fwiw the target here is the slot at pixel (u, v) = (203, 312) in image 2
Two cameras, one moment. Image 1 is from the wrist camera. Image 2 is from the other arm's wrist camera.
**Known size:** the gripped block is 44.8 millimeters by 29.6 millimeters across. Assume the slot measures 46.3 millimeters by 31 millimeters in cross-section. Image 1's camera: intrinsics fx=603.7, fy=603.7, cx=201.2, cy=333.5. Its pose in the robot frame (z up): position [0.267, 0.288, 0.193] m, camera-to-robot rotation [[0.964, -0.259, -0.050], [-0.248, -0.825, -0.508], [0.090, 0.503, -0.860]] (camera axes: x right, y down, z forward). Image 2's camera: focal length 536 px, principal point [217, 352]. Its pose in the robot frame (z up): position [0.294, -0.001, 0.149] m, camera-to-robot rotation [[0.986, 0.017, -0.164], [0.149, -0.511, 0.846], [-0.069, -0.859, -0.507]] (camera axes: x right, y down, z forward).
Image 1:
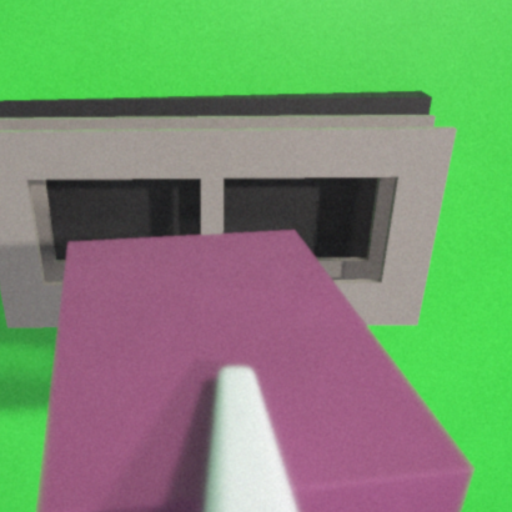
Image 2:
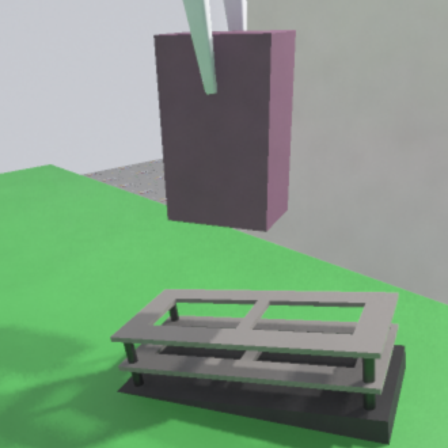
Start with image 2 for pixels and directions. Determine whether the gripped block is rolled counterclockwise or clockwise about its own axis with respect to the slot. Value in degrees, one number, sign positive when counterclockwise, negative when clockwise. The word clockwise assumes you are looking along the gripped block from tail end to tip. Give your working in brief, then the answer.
Across its tip, its midline runs from [182, 210] to [277, 220]
Matched to the slot, that would run from [182, 210] to [277, 220]
So it's rolled about 0°
=> 0
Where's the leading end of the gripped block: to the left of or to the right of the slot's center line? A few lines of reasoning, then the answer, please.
Tip at [228, 215], slot at [203, 312]
Gap along the axis ≈ 46.4 mm
Pushed straight in, it lands at [242, 311]
Its miss has a component of 39.0 px right
Scale that way ≈ 2.06 px/mm
Offset = 39.0 / 2.06 = 18.9 mm
=> right
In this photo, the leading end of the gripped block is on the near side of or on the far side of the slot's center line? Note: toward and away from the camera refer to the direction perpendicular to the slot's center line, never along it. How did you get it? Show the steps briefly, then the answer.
Image 2: tip at [228, 215], slot at [203, 312]
Image 1: tip at [184, 301], slot at [118, 234]
Let g be the gap along the axis, d the offset away from image 2's camera, and s the offset to the right in image 2
s ≈ 18.9 mm
In image 2 it looks 39.7 mm out along the axis: 0.92 g + 0.4 d - 0.02 s = 39.7
In image 1 it looks 8.7 mm out along the axis: 0.38 g - 0.63 d - 0.68 s = 8.7
Solving: g = 46.3 mm, d = -6.3 mm
=> near side
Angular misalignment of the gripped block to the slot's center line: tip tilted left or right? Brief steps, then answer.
Tip at [228, 215]
50 mm back along its center line: [226, 89]
If it were straight, that would be at [210, 90]
The difference has a component of 15.8 px right
At about 2.56 px/mm, that's 15.8 / 2.56 = 6.2 mm
Its tail end leans asin(6.2 / 50) = 7° that way, so its tip points left
=> left
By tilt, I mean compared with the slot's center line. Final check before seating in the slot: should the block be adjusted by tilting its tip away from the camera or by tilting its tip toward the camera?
It should be adjusted by tilting its tip 4° toward the camera.
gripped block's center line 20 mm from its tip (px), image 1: [198, 353]
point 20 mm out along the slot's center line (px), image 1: [108, 263]
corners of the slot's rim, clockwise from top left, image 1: [26, 179], [200, 178], [201, 284], [42, 285]
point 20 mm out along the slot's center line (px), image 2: [196, 274]
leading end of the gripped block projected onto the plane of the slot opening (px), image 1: [188, 224]
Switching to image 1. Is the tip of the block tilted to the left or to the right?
The tip is tilted to the left.
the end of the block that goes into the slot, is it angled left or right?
left
